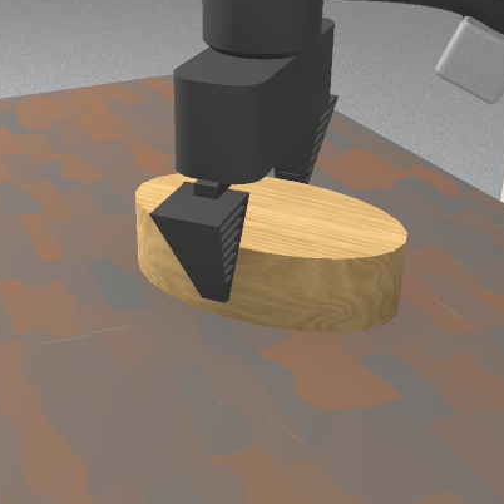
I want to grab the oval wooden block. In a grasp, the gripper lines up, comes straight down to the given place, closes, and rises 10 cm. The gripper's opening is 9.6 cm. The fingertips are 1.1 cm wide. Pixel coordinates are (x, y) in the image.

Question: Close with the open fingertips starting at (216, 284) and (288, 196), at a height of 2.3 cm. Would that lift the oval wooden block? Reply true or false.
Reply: true
